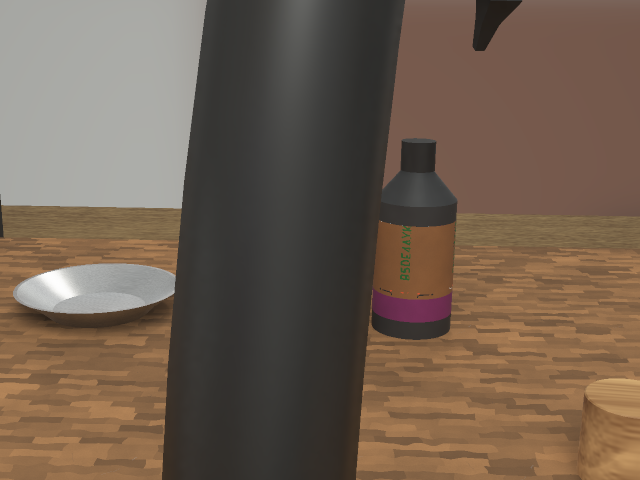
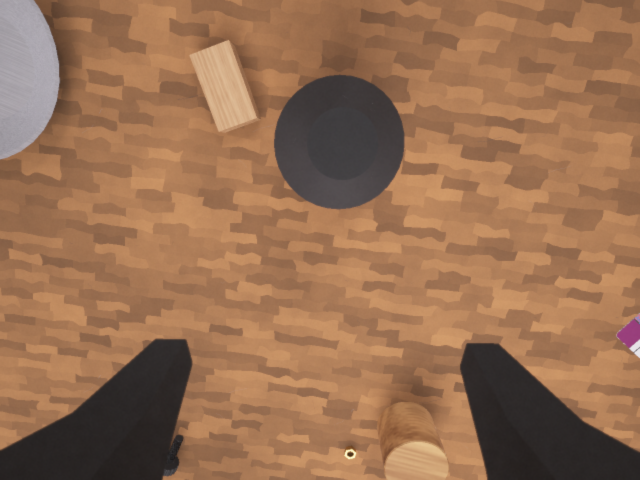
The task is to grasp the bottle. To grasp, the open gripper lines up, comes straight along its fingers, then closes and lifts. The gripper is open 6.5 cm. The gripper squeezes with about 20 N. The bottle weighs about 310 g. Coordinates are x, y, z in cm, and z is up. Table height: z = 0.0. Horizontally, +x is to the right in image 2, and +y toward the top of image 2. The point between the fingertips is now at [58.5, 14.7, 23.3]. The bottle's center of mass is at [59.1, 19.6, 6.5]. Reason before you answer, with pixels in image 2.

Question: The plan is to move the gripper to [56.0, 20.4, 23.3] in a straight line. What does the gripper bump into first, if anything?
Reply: Path of the gripper's tip: [325, 352] to [206, 99]
Height above the table: 23.3 cm to 23.3 cm
Nothing is in the way.
Answer: Nothing
